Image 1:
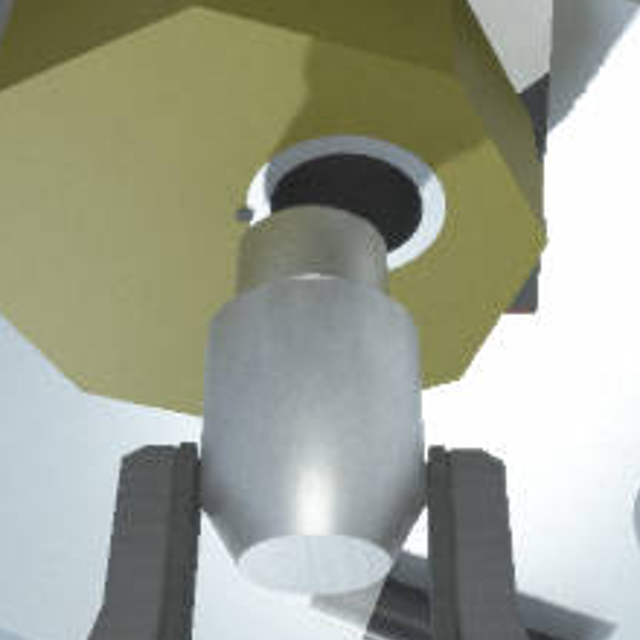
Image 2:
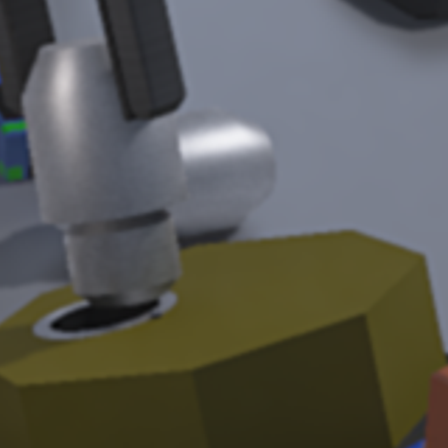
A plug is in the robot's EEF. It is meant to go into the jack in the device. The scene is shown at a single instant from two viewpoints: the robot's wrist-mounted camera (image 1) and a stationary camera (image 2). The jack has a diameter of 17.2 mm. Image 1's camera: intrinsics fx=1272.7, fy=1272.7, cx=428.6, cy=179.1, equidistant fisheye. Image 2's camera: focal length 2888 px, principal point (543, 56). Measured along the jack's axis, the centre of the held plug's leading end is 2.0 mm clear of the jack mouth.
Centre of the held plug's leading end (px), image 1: (312, 237)
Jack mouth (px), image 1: (346, 209)
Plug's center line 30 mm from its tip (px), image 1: (313, 476)
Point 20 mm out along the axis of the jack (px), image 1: (344, 349)
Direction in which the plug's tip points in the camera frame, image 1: [-0.06, -0.75, 0.66]
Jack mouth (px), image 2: (105, 314)
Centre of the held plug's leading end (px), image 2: (130, 297)
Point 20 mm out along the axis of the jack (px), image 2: (77, 189)
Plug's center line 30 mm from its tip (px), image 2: (98, 104)
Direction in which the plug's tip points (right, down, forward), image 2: [0.14, 0.98, 0.11]
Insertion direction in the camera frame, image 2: [0.18, 0.96, 0.20]
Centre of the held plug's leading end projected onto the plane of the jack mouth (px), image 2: (132, 310)
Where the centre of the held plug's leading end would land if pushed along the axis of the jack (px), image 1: (312, 224)
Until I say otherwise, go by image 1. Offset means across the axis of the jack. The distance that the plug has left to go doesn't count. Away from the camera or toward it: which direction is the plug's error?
Away from the camera.
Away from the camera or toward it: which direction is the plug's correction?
Toward the camera.
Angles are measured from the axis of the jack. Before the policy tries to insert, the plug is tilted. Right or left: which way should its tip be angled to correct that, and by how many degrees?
Right, 2 degrees
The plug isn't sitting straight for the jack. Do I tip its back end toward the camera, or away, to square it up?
Toward
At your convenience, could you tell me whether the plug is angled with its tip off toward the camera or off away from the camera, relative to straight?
Toward
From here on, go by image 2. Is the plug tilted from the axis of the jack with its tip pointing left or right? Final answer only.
Left
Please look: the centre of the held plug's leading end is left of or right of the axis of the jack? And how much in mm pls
Right, 4.2 mm
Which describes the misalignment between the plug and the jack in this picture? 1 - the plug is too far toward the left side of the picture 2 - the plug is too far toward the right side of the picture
2
